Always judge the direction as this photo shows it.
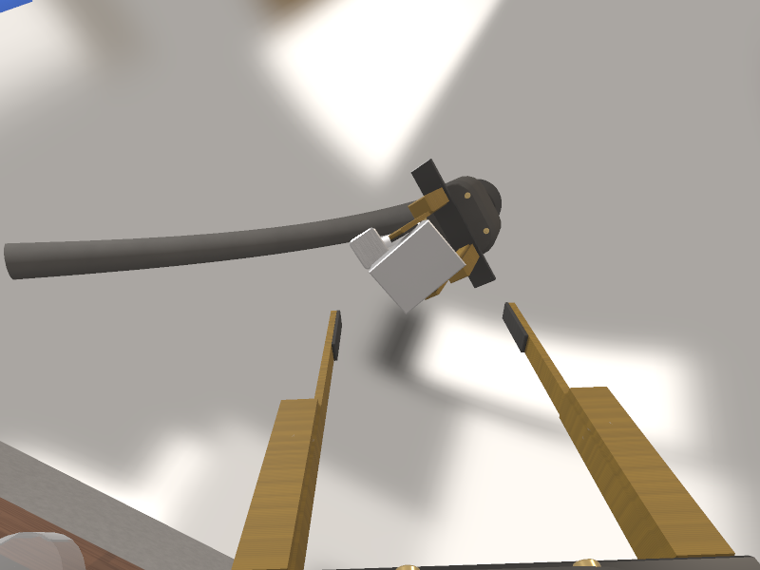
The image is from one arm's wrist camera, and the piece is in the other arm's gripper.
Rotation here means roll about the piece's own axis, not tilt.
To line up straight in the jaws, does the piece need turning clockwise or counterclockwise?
clockwise
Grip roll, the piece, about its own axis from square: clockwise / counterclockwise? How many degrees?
11° counterclockwise
